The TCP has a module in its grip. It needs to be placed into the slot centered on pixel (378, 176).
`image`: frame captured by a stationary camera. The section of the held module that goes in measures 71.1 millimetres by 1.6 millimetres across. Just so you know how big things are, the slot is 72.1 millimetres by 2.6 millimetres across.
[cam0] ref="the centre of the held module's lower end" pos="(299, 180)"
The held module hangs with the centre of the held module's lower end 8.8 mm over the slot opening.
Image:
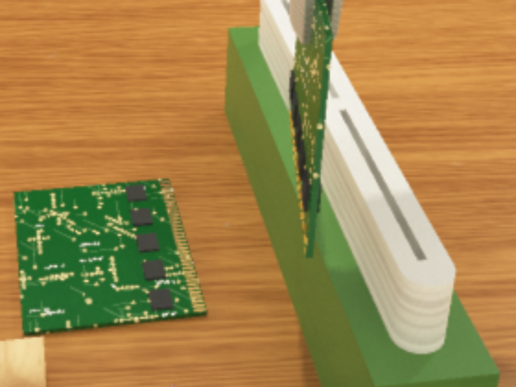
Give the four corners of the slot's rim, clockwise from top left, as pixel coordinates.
(338, 110), (346, 109), (426, 258), (417, 259)
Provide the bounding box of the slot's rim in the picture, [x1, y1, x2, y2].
[338, 109, 426, 259]
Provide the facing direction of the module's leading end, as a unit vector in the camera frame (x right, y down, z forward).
[-0.05, 0.93, 0.36]
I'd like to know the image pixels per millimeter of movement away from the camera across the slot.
2.0
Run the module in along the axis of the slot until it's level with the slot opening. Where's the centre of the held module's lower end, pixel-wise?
(297, 207)
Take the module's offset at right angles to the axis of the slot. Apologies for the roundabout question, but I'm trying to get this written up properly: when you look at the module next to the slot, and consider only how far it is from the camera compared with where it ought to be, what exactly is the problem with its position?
It's too close to the camera
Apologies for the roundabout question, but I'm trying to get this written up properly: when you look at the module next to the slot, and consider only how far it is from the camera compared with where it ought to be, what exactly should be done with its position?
Move it farther from the camera
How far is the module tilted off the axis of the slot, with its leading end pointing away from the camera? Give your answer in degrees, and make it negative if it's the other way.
-5
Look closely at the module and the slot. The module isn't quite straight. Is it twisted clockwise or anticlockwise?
clockwise
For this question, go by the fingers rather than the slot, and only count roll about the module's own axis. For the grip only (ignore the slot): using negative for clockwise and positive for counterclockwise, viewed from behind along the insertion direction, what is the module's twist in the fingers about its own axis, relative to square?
-16°
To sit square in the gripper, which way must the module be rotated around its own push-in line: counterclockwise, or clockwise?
It must be rotated counterclockwise, by 16 degrees.
